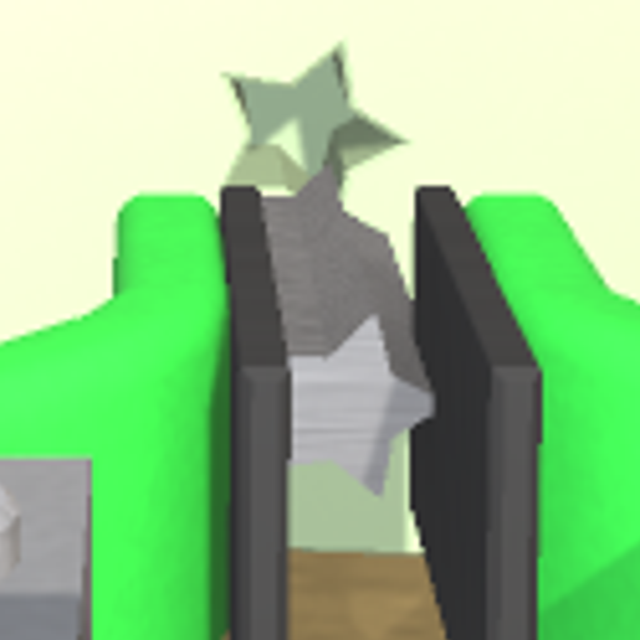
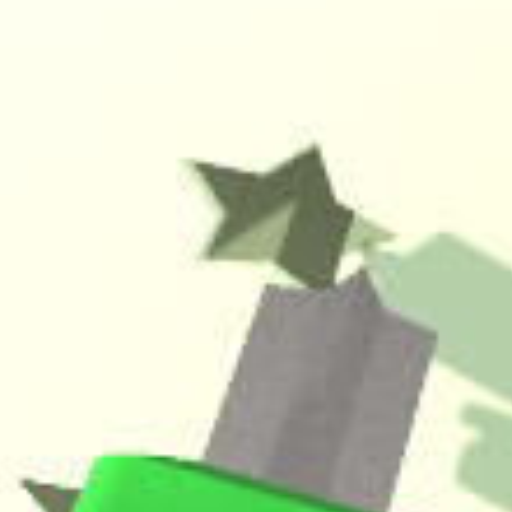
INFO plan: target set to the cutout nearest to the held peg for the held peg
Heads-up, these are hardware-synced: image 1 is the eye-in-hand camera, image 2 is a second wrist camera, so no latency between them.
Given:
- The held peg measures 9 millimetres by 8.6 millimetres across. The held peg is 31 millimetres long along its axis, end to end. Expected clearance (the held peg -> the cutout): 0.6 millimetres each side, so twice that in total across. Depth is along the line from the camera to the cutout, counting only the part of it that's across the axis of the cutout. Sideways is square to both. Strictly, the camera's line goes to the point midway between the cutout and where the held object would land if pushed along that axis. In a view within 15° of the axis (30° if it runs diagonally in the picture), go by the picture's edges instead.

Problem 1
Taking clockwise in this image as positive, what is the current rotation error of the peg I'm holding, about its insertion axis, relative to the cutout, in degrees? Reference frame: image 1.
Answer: -5°
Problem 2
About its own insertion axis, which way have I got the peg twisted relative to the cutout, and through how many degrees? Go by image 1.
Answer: Counterclockwise, through 5 degrees.
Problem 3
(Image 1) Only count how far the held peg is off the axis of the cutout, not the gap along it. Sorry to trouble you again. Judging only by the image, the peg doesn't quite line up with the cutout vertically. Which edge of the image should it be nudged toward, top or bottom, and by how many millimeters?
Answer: Top, 5 mm
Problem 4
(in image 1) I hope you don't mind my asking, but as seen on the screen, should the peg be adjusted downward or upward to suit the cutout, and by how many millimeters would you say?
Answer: Upward, 5 mm
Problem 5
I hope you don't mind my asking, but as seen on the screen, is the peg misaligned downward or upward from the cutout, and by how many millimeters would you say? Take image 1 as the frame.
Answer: Downward, 5 mm
